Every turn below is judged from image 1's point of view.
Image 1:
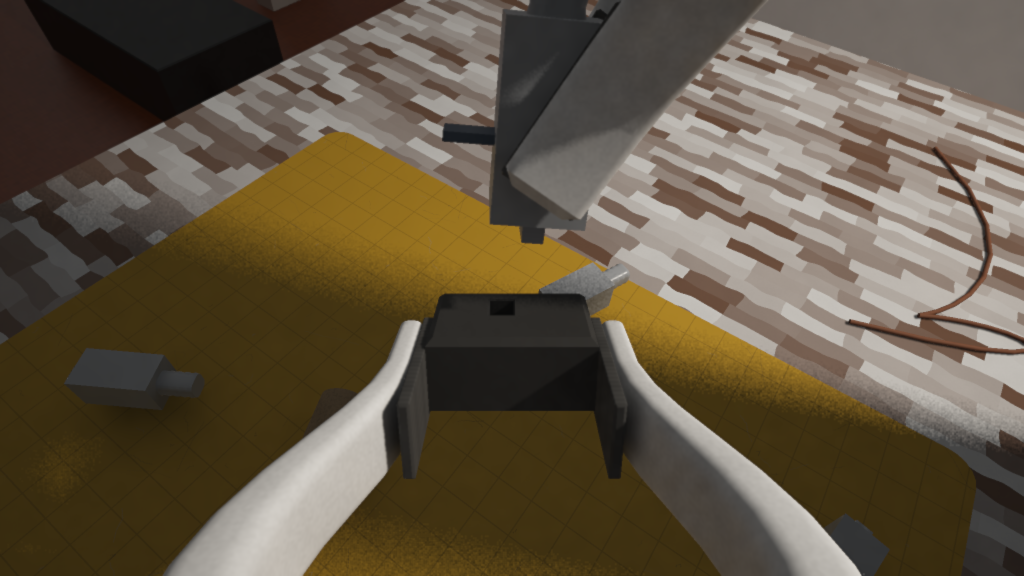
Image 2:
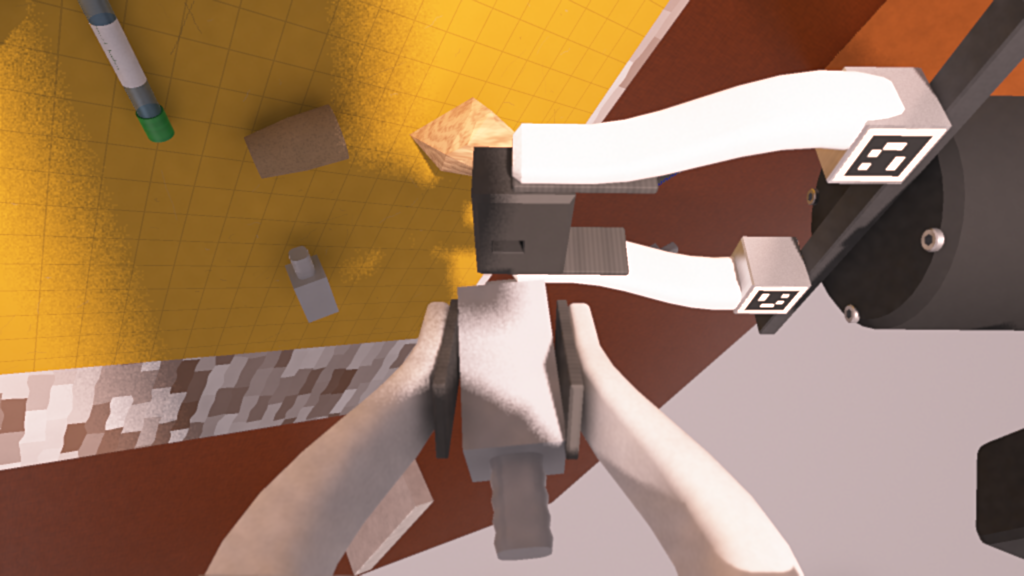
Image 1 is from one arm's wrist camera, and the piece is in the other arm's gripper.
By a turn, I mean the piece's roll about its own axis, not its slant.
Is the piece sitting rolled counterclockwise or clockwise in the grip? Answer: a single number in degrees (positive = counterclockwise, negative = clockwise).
3.0
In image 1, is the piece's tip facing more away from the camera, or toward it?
Away
